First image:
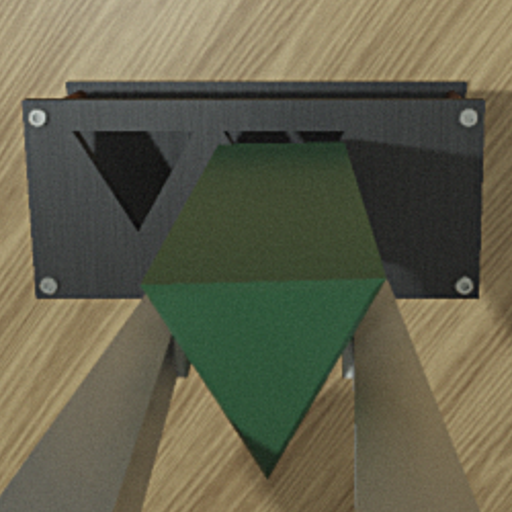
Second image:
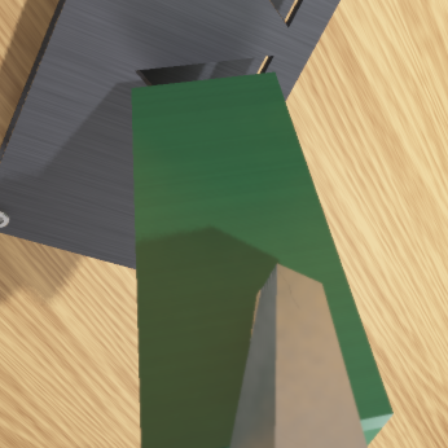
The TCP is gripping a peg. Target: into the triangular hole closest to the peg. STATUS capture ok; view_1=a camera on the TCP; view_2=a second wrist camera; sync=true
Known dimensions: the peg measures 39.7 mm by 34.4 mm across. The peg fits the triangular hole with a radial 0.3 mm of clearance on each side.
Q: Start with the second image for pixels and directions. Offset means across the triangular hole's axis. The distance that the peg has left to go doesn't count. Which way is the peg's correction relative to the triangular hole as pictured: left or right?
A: Right
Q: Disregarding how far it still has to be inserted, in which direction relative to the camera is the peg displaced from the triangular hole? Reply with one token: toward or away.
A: toward
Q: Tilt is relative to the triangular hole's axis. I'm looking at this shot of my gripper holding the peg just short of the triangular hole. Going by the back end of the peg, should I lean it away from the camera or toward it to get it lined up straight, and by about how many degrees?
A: Toward the camera, 5°
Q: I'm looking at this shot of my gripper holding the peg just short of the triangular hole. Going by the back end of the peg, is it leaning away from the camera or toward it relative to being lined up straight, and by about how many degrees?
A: Away from the camera, 5°
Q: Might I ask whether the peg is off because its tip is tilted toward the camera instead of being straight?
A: Yes
